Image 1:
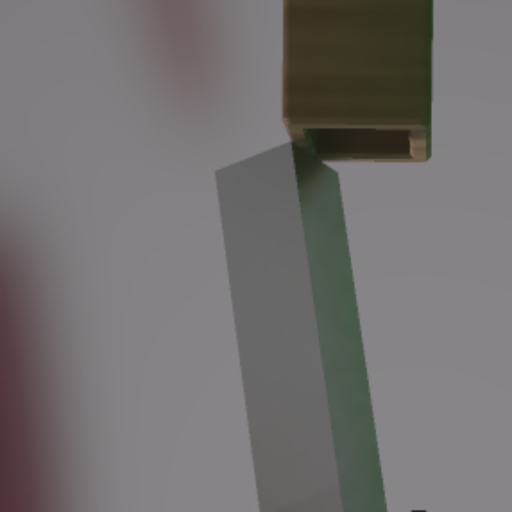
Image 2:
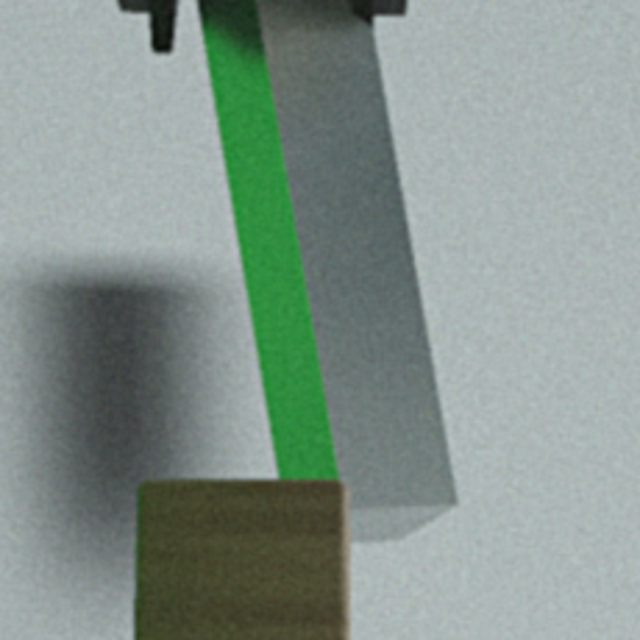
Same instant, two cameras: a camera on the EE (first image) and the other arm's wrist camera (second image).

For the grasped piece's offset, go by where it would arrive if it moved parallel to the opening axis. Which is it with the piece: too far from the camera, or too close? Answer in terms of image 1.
Too far from the camera, 4.5 mm.
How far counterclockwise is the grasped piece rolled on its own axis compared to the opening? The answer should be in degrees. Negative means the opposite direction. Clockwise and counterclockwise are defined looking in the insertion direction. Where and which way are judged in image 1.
24.9
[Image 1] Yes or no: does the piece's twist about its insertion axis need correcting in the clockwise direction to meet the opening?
Yes
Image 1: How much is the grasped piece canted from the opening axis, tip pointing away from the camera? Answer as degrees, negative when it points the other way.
11.4
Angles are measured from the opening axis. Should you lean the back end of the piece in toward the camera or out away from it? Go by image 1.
away
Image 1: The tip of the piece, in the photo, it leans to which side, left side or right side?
left
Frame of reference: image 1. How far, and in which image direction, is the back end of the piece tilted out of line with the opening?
8.1° to the right
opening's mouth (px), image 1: (360,144)
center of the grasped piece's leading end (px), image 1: (277,171)
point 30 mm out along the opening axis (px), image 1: (356,503)
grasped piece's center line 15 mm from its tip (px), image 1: (300,337)
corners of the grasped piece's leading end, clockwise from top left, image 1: (214,171), (290,141), (338,172), (265,199)
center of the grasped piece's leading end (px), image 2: (372,525)
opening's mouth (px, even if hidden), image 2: (247,520)
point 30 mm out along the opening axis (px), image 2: (249,80)
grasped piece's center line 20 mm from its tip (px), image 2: (317,210)
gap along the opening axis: 1.4 mm
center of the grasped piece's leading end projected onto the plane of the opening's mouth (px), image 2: (373,547)
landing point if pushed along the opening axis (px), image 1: (277,155)
